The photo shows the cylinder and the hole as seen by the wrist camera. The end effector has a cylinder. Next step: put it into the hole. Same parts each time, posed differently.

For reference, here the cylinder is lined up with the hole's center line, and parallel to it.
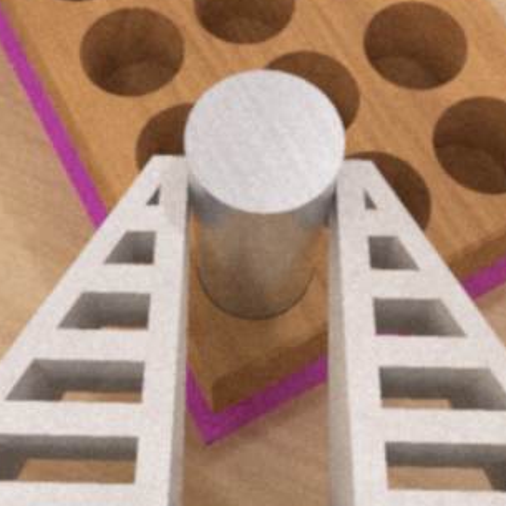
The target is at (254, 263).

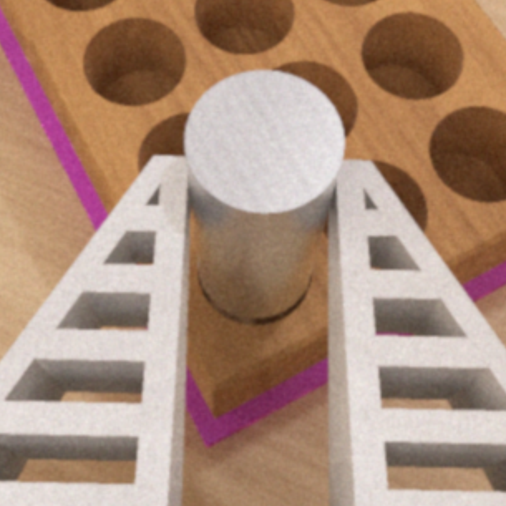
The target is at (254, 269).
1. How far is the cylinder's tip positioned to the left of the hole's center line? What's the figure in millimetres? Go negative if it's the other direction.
0.1
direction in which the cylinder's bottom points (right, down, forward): [-0.01, 0.38, 0.92]

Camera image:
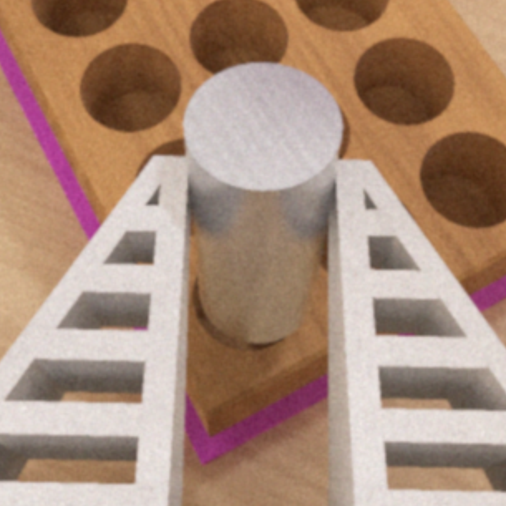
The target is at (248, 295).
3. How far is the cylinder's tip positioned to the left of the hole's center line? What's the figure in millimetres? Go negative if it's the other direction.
-1.4
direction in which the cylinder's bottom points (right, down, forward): [0.00, 0.52, 0.86]

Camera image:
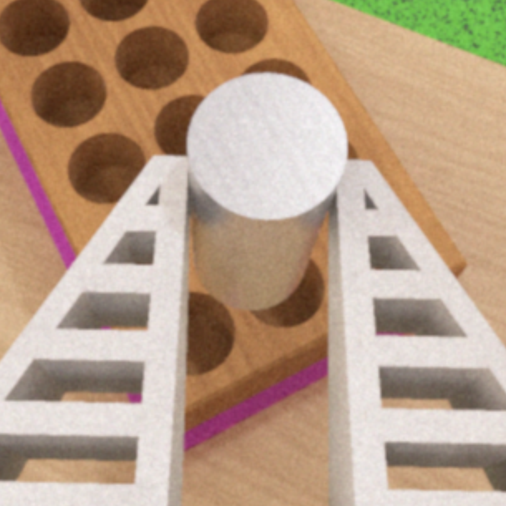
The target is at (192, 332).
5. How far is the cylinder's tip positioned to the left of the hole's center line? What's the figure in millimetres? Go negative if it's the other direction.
-12.0
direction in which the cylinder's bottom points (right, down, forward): [-0.03, 0.34, 0.94]

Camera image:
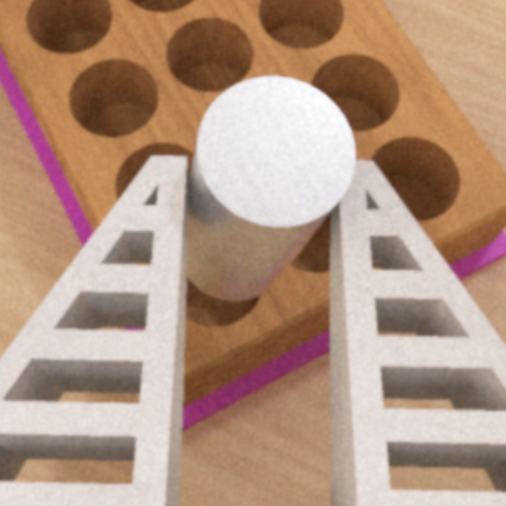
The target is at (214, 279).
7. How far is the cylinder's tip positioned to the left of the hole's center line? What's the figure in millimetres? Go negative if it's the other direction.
-3.7
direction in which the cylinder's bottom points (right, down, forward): [-0.12, 0.29, 0.95]
